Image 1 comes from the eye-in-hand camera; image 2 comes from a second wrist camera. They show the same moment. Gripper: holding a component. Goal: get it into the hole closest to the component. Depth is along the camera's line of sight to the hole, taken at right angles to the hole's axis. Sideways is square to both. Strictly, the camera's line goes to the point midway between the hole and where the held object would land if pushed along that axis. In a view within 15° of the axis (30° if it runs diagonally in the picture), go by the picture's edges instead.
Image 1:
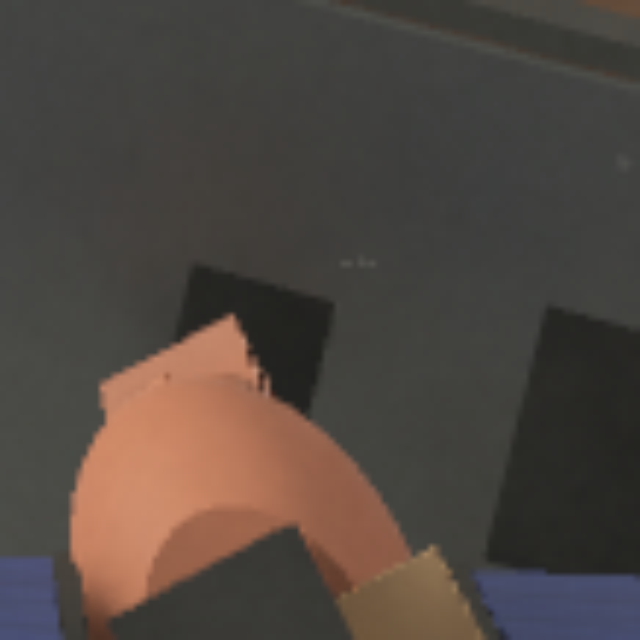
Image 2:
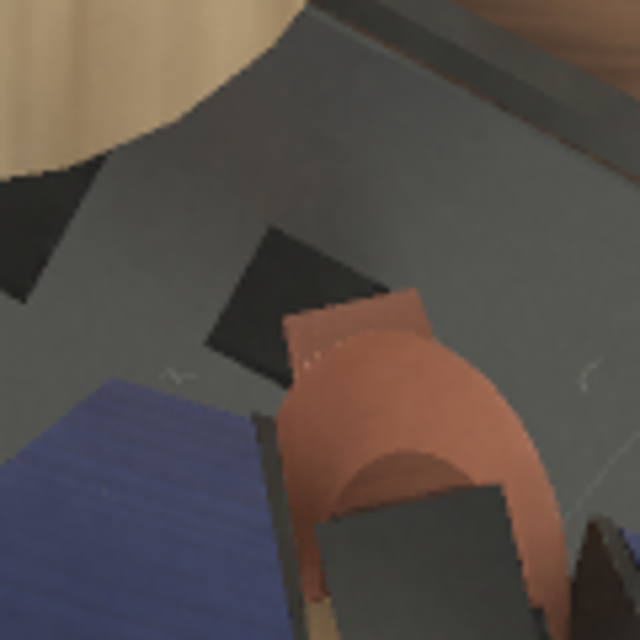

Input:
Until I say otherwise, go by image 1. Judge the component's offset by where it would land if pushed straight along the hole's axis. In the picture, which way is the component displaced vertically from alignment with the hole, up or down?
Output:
Down

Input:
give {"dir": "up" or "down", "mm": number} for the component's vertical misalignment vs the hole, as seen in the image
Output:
{"dir": "down", "mm": 0.8}

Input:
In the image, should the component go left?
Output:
No

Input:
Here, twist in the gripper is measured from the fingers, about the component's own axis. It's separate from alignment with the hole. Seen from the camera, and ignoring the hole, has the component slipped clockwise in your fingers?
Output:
No

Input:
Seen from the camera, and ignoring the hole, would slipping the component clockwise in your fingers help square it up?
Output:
Yes

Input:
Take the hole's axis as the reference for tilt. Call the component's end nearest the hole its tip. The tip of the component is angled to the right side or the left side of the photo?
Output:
It is angled to the left side.

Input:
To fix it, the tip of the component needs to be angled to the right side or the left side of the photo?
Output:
It needs to be angled to the right side.

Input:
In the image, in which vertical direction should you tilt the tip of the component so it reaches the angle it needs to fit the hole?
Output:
Down

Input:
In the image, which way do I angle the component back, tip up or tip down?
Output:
Tip down

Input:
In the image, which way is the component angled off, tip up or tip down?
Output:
Tip up
